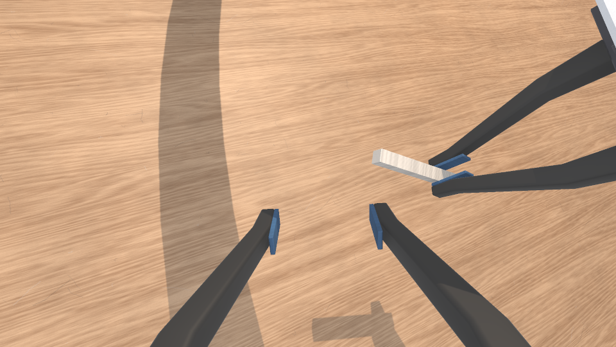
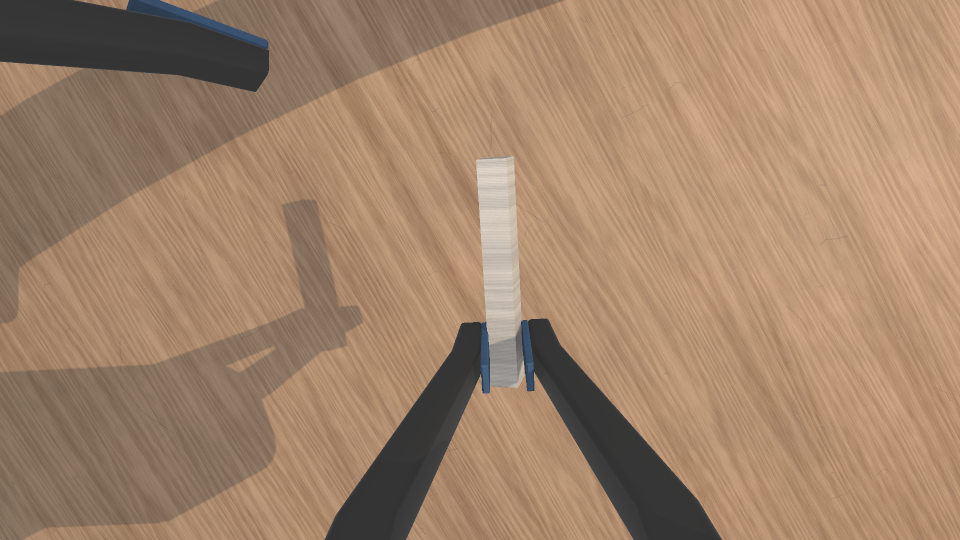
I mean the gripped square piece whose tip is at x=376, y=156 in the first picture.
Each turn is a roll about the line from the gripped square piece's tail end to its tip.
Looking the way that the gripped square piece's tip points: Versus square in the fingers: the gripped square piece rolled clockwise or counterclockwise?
counterclockwise
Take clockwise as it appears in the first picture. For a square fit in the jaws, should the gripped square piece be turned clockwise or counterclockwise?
counterclockwise
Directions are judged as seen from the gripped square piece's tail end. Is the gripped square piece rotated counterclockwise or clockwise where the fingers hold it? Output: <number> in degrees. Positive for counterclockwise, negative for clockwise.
15.5
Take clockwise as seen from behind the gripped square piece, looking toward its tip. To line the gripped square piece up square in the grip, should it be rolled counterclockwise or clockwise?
clockwise
